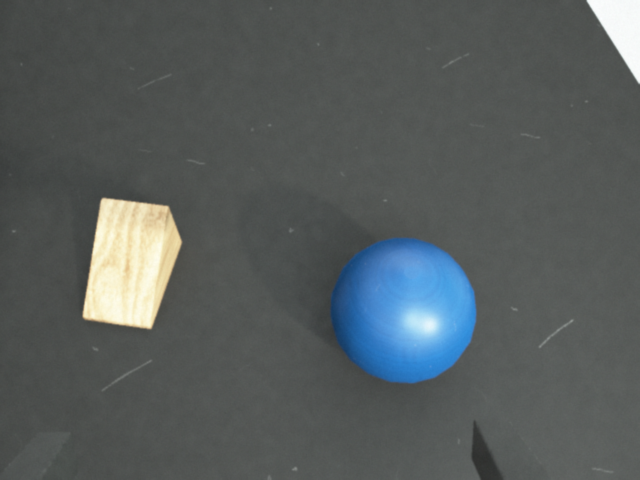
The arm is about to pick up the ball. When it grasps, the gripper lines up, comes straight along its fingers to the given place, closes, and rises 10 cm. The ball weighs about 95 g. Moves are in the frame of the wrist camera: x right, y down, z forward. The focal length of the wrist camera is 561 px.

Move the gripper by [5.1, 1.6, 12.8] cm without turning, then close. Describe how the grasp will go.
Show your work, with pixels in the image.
Open fingertips: [305, 381] and [507, 375]
Their height above the table: 1.9 cm
Way in: clear.
The fingers overlap it by 1.1 cm from their tips.
They only catch its edge, so the first finger pushes it aside.
Answer: A finger catches its edge, and pushes it aside.

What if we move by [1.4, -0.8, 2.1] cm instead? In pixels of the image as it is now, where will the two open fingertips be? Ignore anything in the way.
[161, 393] and [504, 383]

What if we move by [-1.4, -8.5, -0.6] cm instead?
[1, 85] and [417, 76]

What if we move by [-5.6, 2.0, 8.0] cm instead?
[21, 425] and [269, 417]

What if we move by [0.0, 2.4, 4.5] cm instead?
[137, 473] and [434, 464]

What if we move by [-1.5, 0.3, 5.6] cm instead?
[102, 398] and [382, 390]

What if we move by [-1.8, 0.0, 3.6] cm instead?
[67, 406] and [379, 397]
